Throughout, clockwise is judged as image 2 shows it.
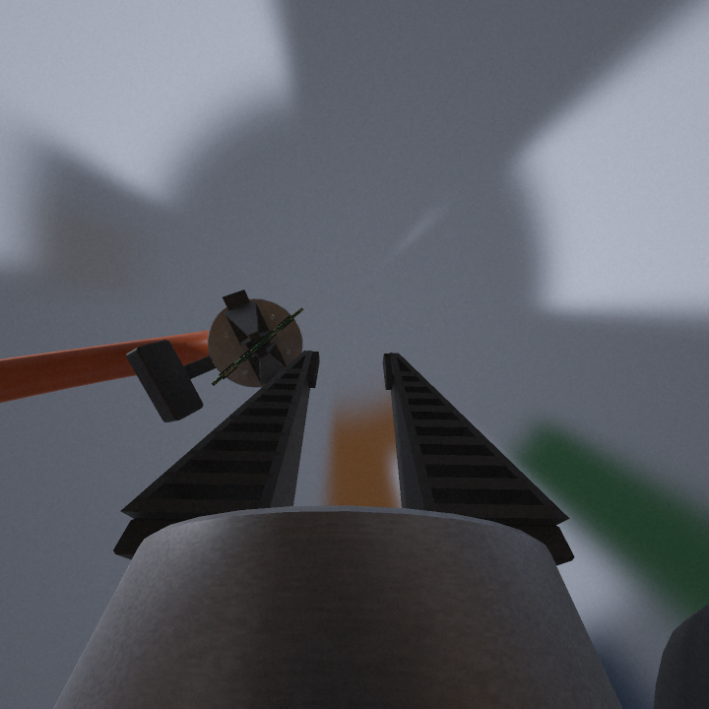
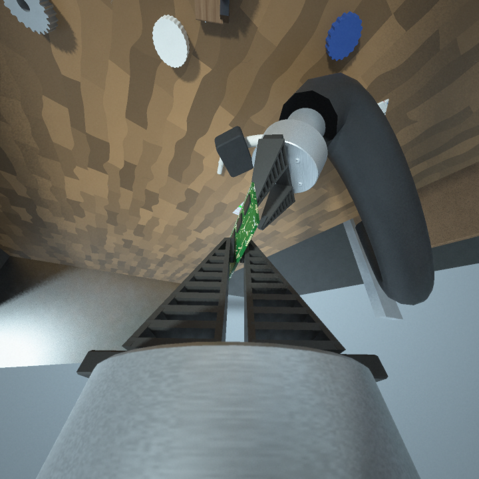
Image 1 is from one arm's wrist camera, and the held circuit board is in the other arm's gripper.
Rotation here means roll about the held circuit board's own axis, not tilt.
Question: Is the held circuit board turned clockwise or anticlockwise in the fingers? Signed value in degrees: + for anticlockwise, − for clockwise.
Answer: -17.5
